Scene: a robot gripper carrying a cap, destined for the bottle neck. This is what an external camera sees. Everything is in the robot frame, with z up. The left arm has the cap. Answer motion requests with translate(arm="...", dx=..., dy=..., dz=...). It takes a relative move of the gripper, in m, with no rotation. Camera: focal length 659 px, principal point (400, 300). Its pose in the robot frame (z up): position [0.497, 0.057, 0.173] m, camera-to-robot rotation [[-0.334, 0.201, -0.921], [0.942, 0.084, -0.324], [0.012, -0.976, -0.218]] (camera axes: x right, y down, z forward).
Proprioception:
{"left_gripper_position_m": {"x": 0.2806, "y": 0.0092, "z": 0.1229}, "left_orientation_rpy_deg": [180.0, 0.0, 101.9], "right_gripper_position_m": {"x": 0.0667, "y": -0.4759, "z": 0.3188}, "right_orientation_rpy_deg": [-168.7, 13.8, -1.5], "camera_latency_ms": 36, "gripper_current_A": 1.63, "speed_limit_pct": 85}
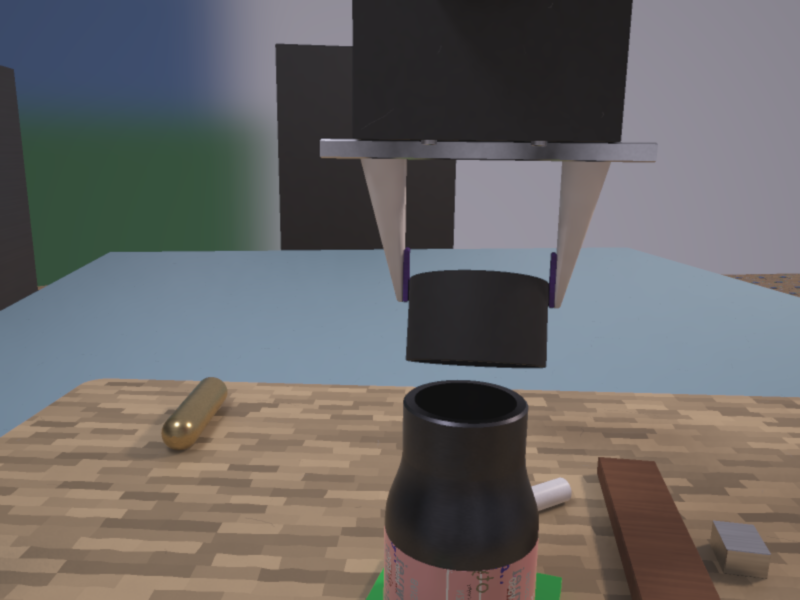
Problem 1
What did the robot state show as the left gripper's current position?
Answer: {"x": 0.2806, "y": 0.0092, "z": 0.1229}

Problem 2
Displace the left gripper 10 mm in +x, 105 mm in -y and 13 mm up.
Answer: translate(arm="left", dx=0.0100, dy=-0.1050, dz=0.0130)

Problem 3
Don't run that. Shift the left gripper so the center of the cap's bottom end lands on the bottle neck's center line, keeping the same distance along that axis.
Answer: translate(arm="left", dx=0.0015, dy=-0.0026, dz=0.0000)
